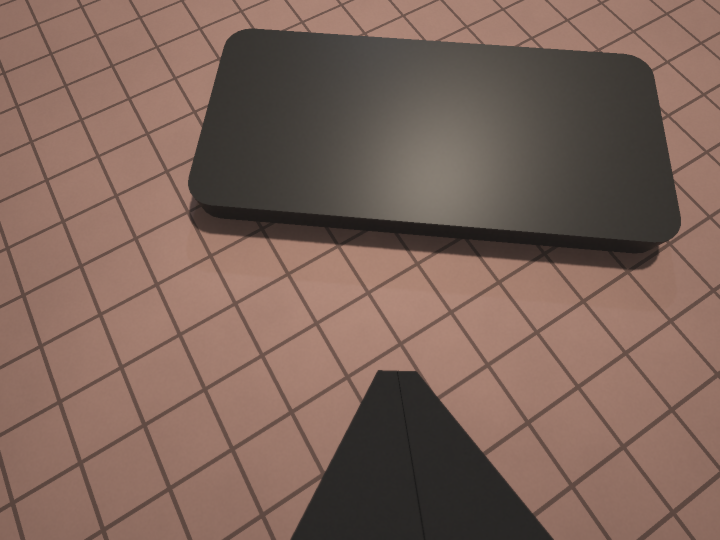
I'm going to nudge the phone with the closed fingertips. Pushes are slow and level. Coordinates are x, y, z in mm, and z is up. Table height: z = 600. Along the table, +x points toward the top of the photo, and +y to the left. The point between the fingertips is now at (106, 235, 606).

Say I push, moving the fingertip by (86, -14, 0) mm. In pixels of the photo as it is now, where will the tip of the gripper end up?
(428, 139)

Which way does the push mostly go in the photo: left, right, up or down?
up

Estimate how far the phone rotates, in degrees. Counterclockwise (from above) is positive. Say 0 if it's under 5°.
0

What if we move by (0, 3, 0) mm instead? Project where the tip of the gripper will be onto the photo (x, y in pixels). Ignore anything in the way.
(385, 385)
